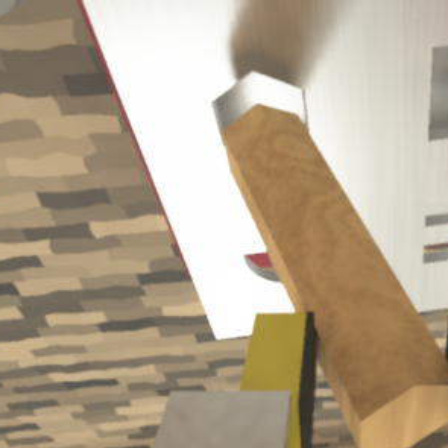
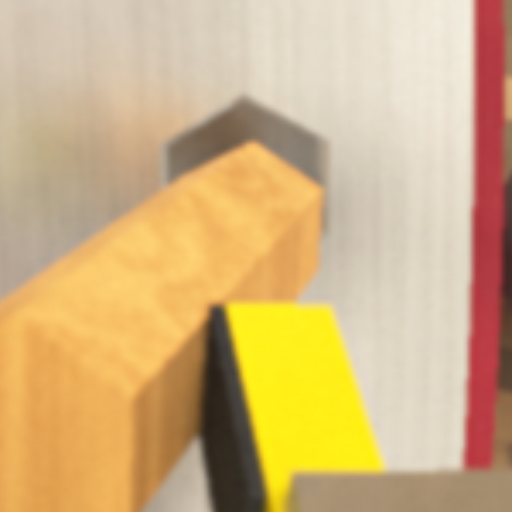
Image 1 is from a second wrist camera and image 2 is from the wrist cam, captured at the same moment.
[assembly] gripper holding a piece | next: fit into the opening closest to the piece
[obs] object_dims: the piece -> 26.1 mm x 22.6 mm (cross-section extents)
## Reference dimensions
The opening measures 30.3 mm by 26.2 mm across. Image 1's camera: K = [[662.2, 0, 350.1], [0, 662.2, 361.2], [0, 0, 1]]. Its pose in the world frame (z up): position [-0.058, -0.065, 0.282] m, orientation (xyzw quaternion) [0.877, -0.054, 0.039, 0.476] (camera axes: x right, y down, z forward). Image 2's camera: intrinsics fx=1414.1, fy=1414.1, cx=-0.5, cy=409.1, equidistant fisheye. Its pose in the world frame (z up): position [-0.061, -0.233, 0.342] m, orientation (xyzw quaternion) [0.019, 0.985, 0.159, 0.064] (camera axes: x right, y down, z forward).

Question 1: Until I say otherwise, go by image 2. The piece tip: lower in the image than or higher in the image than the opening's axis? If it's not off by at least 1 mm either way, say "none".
Lower

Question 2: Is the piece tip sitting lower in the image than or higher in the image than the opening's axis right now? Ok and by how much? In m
Lower, 0.003 m
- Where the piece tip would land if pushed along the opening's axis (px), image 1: (260, 110)
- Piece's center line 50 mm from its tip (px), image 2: (163, 305)
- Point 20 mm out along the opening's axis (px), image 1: (265, 162)
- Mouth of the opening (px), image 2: (245, 189)

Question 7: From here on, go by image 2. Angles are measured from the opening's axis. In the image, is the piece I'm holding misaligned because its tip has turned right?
Yes

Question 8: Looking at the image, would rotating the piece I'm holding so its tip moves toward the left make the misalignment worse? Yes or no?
No
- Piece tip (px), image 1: (262, 142)
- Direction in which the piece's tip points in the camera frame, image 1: [-0.38, -0.75, 0.54]
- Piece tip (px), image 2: (250, 223)
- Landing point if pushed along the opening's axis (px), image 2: (245, 206)
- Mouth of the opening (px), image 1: (261, 118)

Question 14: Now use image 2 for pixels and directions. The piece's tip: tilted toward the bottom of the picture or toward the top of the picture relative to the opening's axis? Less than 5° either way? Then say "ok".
ok

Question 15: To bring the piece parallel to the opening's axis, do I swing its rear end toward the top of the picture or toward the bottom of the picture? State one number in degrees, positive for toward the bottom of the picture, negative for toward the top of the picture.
-2
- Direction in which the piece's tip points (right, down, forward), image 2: [0.38, -0.33, 0.87]

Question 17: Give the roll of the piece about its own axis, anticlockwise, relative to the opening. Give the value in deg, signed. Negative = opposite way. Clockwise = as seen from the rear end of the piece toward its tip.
-3

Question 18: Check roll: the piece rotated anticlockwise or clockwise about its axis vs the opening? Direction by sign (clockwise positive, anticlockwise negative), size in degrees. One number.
3
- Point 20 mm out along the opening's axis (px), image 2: (251, 211)

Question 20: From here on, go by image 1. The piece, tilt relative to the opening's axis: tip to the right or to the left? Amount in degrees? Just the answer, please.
Left, 15°
